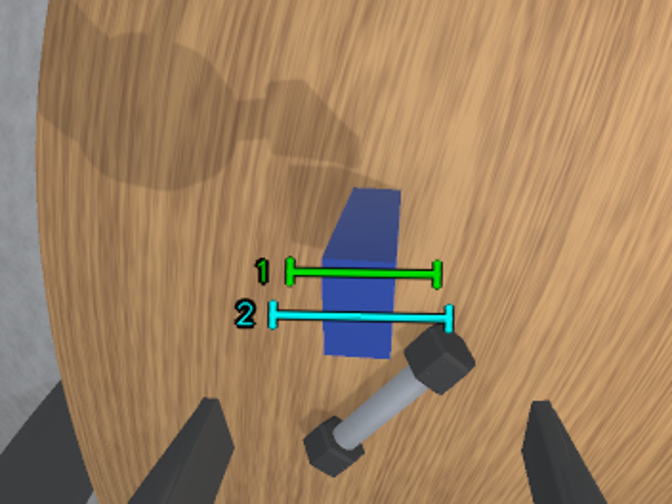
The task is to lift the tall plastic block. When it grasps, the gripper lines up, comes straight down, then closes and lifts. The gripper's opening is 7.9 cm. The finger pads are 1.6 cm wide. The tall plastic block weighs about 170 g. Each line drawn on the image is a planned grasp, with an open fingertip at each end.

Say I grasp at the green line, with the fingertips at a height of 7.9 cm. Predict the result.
It's held firmly, and lifts cleanly.
